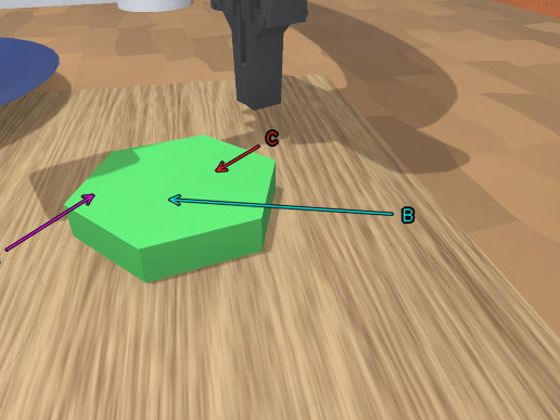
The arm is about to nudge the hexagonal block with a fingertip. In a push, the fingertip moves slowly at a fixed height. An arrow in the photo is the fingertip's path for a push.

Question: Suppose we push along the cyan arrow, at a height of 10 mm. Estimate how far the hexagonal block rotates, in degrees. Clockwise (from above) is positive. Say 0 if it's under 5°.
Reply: 16
